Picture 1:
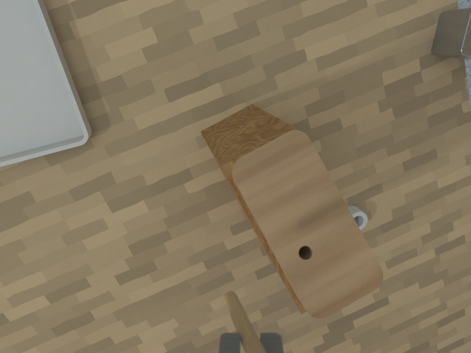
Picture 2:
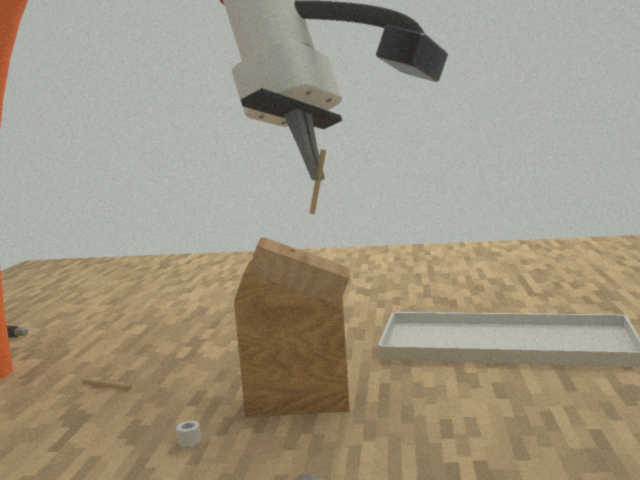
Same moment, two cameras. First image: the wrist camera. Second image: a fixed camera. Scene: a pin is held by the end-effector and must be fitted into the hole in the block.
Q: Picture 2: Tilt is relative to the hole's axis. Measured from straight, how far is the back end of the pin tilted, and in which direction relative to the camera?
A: 6°, toward the camera
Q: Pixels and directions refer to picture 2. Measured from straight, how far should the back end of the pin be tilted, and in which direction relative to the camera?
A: 6°, away from the camera
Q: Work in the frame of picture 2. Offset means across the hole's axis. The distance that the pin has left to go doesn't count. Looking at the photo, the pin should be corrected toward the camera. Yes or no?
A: Yes
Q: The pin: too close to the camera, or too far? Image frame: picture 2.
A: Too far
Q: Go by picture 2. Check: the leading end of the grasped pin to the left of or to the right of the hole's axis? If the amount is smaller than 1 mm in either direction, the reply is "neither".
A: Right
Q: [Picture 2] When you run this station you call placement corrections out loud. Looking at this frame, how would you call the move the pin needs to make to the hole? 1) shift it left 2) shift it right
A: 1
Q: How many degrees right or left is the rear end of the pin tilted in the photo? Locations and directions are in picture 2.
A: 10° left.
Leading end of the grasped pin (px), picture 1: [230, 297]
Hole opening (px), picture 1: [305, 252]
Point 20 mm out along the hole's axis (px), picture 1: [316, 261]
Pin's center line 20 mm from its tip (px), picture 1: [242, 324]
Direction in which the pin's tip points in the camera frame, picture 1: [-0.18, -0.05, 0.98]
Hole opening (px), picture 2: [292, 250]
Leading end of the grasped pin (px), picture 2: [312, 213]
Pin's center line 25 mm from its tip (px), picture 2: [317, 182]
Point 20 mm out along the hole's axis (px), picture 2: [301, 226]
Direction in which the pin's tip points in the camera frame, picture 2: [-0.17, 0.94, 0.30]
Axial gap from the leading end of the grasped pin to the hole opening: 26.5 mm
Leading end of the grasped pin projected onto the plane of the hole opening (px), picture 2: [300, 244]
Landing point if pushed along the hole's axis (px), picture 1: [230, 279]
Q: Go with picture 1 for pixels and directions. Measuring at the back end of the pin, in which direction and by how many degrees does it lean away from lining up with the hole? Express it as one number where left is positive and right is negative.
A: -10°
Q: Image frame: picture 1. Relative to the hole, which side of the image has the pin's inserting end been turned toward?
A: Left
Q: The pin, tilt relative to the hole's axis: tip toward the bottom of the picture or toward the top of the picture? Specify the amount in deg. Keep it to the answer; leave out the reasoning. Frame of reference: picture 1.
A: 6° up
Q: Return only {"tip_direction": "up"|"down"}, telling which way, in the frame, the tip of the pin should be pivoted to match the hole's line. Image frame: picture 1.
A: {"tip_direction": "down"}
